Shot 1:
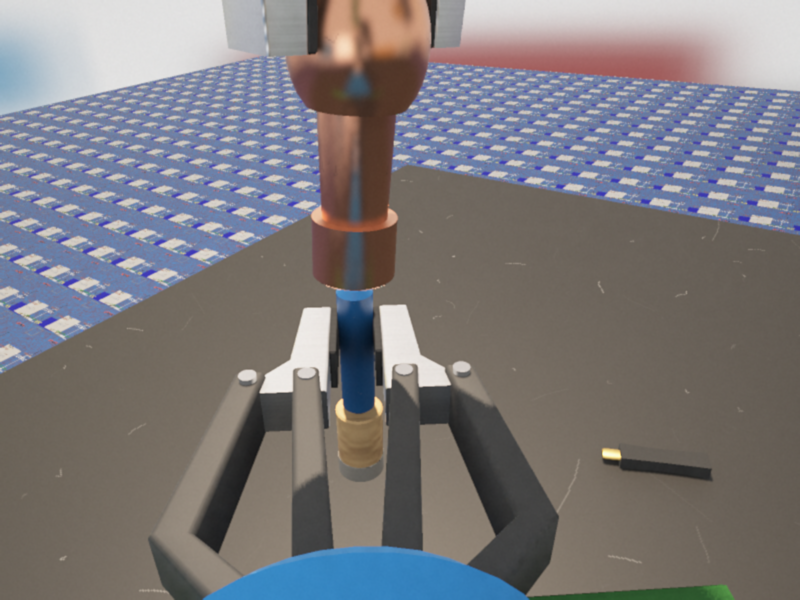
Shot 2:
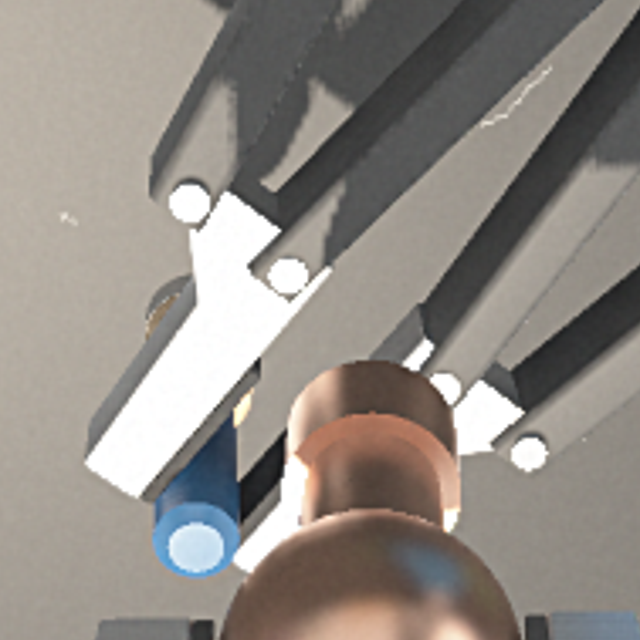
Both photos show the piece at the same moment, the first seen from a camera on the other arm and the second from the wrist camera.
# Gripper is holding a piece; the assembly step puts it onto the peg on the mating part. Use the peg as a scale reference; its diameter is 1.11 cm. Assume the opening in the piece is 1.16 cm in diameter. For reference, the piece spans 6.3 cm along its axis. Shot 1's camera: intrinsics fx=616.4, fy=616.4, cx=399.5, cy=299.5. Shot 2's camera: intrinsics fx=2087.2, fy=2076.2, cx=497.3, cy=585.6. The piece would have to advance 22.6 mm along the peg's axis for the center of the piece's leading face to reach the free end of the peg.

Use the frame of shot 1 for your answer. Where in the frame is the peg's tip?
(354, 285)
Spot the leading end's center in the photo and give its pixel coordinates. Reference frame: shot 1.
(353, 272)
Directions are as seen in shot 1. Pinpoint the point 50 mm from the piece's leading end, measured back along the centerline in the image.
(357, 44)
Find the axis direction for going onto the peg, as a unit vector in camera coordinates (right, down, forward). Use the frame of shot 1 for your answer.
[0.00, 0.86, 0.51]
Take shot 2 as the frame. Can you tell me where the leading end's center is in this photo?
(372, 435)
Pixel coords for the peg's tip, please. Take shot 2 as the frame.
(196, 548)
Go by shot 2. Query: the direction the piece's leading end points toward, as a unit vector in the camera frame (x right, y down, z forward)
[-0.05, -0.51, 0.86]
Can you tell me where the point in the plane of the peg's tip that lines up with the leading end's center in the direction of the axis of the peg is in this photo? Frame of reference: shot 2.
(359, 356)
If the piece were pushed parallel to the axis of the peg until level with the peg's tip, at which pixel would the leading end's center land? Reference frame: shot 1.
(356, 351)
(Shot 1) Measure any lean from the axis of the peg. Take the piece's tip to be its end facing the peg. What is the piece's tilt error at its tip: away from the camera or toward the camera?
The tip is off by 3° toward the camera.
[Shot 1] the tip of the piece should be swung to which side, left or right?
right
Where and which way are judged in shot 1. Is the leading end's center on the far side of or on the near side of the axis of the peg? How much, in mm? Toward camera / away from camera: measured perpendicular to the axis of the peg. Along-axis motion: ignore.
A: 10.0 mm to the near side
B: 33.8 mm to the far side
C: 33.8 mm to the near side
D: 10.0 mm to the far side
C
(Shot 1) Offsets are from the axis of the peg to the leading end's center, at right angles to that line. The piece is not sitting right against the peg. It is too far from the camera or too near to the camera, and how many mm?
Too near to the camera, by 33.8 mm.
